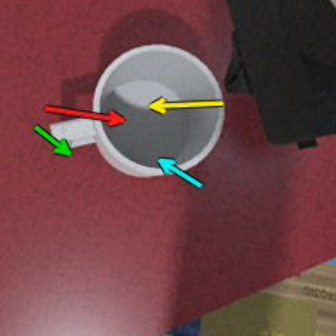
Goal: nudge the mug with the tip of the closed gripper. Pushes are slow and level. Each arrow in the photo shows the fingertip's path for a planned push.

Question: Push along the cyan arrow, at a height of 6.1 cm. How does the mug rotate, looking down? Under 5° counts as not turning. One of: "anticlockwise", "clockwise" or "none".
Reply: clockwise
